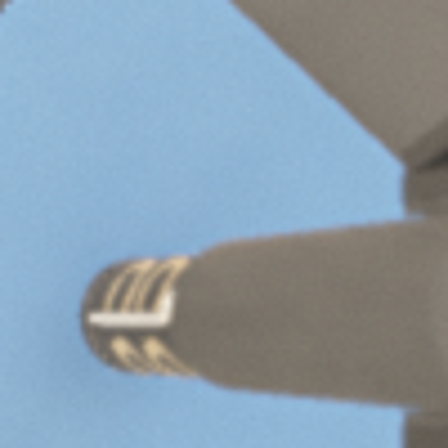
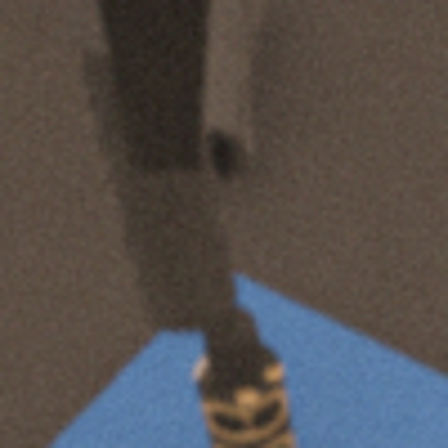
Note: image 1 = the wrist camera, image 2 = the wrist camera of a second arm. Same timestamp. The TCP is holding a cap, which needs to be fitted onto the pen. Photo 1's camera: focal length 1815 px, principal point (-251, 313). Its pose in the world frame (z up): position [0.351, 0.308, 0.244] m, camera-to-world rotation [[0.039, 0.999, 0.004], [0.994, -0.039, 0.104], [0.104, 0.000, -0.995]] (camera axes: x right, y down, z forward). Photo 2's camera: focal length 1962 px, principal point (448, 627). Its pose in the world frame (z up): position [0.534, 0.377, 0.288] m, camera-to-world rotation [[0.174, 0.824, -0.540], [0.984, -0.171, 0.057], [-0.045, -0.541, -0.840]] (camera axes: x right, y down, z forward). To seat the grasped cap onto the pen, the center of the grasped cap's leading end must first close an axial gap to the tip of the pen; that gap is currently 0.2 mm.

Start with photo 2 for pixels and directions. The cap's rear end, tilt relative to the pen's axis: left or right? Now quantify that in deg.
0°
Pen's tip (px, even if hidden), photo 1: (291, 317)
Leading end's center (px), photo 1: (241, 315)
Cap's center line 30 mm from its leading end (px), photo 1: (409, 314)
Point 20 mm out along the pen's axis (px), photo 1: (401, 317)
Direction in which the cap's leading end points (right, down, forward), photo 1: [-0.10, 0.00, 0.99]
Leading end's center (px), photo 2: (189, 298)
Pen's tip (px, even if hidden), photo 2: (222, 296)
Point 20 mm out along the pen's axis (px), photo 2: (199, 184)
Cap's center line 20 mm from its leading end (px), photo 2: (163, 187)
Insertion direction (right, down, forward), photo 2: [0.04, 0.54, 0.84]
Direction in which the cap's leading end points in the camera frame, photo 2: [0.05, 0.54, 0.84]
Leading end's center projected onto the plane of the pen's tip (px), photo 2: (189, 299)
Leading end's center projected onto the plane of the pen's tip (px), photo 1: (241, 315)

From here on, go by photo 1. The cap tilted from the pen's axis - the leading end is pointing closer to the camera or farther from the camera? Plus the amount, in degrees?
0°
